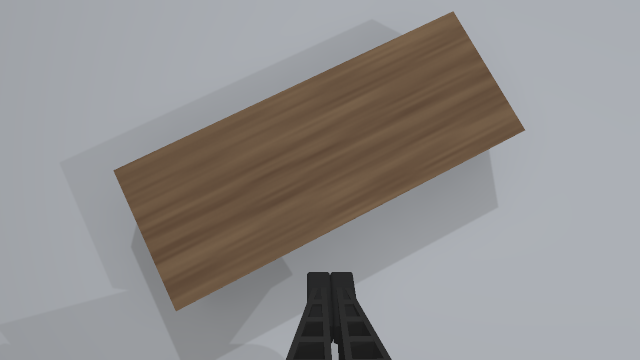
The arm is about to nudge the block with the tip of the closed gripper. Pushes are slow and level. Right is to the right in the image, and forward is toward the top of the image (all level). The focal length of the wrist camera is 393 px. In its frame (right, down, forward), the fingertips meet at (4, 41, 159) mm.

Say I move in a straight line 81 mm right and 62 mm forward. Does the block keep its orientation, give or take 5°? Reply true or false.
true

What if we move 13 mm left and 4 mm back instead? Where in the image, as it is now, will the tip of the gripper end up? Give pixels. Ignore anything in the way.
(297, 291)

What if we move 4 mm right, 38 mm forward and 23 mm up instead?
(344, 179)

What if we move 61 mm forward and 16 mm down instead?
(327, 145)

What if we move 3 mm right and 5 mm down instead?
(336, 279)

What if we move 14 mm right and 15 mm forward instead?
(362, 243)
